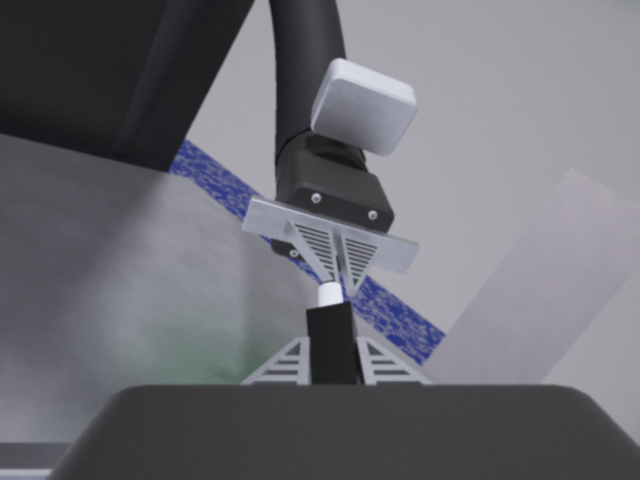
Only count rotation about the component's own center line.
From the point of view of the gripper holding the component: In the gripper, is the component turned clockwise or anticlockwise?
anticlockwise
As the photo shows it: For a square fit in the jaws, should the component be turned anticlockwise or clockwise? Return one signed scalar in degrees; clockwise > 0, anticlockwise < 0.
12.0
